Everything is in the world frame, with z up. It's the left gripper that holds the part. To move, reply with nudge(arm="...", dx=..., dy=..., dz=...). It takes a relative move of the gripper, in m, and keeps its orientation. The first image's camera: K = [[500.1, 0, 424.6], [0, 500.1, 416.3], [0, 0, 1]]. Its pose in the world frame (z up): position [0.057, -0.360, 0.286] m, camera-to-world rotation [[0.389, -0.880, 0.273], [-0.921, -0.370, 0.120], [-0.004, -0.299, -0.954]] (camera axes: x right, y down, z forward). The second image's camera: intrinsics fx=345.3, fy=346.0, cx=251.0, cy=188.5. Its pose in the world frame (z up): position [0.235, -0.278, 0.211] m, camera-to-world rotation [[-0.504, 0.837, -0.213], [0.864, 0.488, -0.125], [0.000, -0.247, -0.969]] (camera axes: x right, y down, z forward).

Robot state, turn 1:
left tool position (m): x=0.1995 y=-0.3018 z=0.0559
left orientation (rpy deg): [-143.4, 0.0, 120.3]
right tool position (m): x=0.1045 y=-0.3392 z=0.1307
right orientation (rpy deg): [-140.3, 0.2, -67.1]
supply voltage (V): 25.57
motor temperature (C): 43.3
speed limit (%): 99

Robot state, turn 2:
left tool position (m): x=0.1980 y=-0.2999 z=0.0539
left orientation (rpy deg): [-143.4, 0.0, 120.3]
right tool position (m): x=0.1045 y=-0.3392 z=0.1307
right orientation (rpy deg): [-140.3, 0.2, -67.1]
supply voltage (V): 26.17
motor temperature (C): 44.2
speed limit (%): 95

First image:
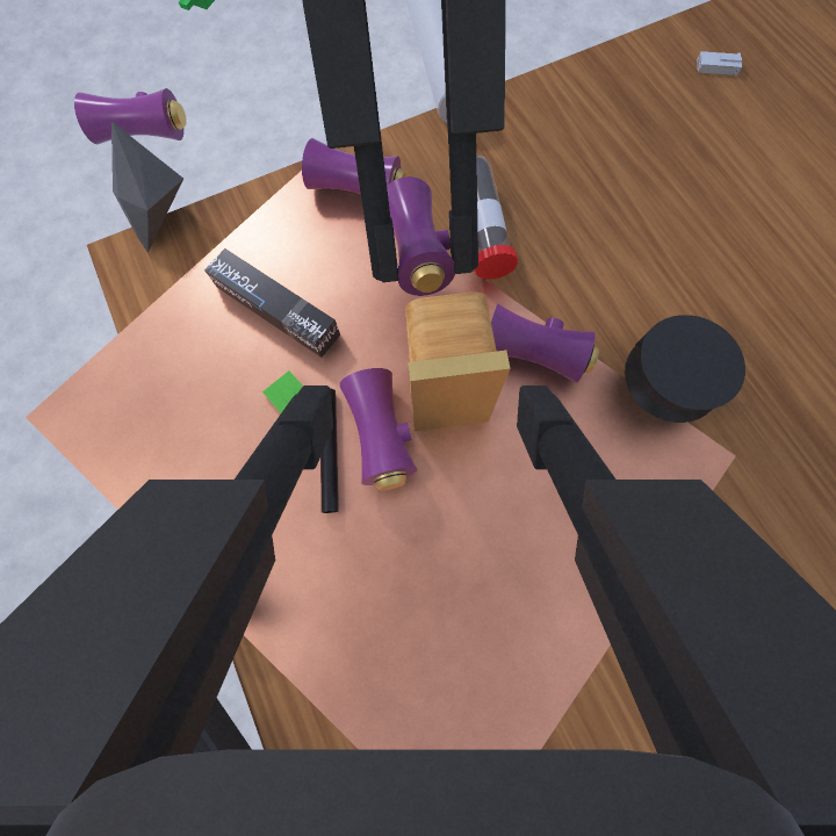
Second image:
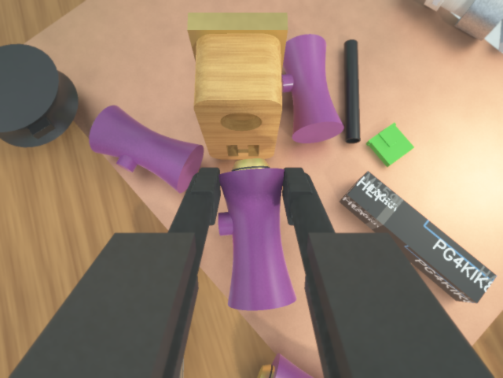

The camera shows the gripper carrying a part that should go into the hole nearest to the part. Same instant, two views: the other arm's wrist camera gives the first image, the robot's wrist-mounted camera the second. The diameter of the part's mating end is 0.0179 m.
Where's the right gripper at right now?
x=0.1045 y=-0.3392 z=0.1307
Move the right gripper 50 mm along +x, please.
nudge(arm="right", dx=0.0500, dy=0.0000, dz=0.0000)
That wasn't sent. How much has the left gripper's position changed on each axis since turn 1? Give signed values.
x=-0.0015 y=0.0019 z=-0.0020
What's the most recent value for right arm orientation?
[-140.3, 0.2, -67.1]
